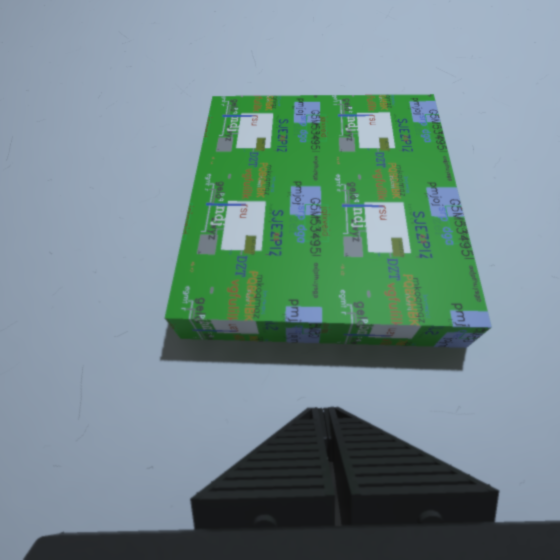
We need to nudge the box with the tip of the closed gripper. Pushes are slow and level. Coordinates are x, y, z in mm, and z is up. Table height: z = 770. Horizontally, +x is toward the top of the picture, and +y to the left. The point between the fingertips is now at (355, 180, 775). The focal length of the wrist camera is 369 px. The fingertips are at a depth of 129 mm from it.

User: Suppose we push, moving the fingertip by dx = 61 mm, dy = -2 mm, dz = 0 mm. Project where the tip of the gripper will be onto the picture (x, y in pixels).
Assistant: (320, 269)

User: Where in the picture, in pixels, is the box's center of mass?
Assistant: (320, 203)

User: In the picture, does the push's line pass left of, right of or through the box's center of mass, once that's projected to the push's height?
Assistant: Through it

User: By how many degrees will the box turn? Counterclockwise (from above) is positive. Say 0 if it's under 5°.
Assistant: 0
